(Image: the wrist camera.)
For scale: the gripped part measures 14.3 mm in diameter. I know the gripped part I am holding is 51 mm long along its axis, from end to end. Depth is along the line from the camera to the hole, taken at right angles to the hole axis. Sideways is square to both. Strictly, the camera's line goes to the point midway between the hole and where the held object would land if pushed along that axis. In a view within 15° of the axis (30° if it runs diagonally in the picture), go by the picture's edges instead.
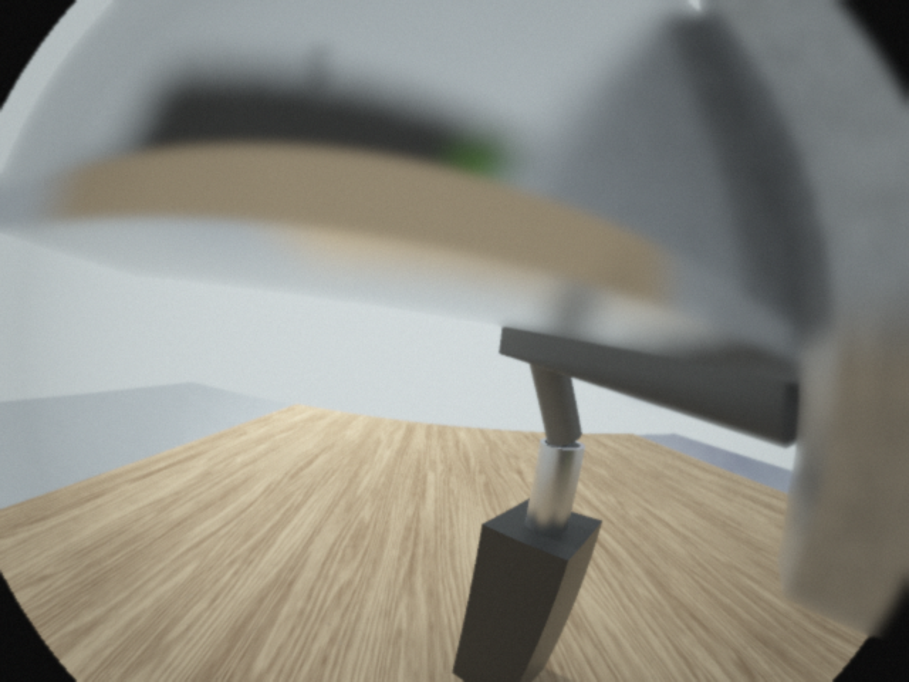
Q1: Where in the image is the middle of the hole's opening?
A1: (562, 443)
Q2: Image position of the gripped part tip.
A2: (564, 437)
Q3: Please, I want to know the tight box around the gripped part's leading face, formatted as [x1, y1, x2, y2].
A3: [546, 429, 582, 446]
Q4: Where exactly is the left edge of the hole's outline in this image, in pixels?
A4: (544, 440)
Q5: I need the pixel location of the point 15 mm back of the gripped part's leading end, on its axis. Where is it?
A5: (557, 402)
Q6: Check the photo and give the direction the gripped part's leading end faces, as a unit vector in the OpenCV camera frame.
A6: [0.27, 0.96, 0.07]
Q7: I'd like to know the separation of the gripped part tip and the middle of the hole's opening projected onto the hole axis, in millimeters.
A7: 3
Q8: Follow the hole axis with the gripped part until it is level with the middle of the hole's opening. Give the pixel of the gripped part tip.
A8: (563, 444)
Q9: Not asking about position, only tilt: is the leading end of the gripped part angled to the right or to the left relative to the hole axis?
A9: right
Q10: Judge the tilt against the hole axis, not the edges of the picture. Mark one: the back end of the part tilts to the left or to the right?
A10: left
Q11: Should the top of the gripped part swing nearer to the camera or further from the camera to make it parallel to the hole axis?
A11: further
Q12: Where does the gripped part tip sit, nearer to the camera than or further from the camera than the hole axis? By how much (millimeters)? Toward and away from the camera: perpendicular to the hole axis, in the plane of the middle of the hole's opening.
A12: Hard to tell from this view: somewhere between 9 mm nearer and 2 mm further. I'd look again from closer, or from another side.
